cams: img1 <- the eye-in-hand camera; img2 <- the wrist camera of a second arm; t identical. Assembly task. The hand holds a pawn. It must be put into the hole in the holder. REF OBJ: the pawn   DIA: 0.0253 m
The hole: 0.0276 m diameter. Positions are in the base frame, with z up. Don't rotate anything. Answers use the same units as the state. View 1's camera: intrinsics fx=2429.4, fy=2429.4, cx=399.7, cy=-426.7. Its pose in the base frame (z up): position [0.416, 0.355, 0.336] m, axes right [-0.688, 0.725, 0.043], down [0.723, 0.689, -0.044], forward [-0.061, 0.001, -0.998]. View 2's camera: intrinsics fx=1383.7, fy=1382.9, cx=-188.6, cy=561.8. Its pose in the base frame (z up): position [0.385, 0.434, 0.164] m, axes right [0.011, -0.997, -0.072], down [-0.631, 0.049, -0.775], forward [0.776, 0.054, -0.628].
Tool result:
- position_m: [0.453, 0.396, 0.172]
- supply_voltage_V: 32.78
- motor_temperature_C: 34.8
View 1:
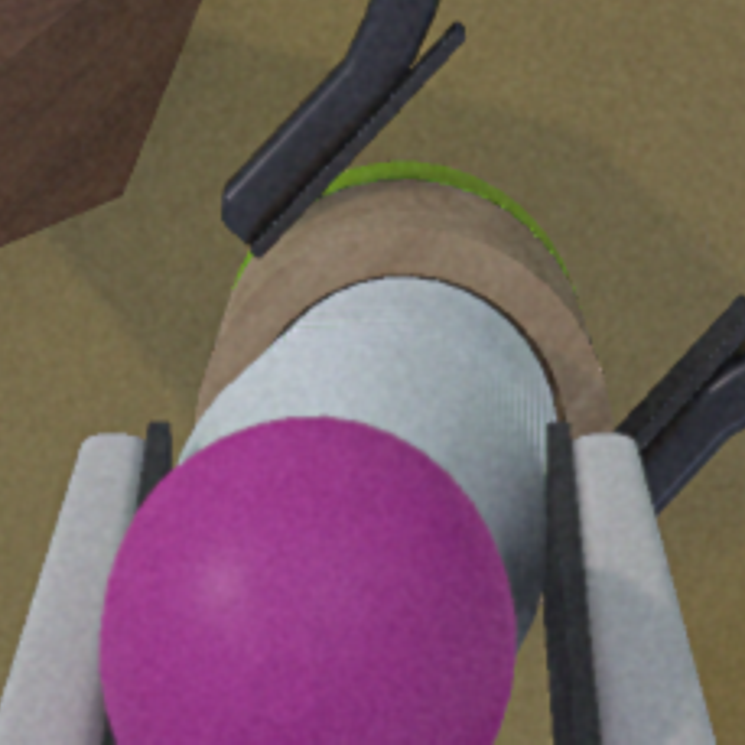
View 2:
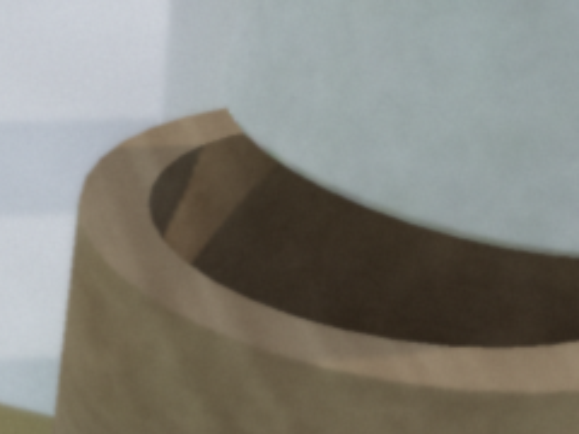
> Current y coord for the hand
0.396 m
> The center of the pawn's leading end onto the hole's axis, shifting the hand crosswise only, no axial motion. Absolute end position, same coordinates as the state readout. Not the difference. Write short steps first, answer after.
Now at [0.453, 0.396, 0.172]
Move by [0.001, 0.001, 0.000]
x: 0.453 + 0.001 = 0.454
y: 0.396 + 0.001 = 0.397
z: 0.172 + 0.000 = 0.172
=> [0.454, 0.397, 0.172]
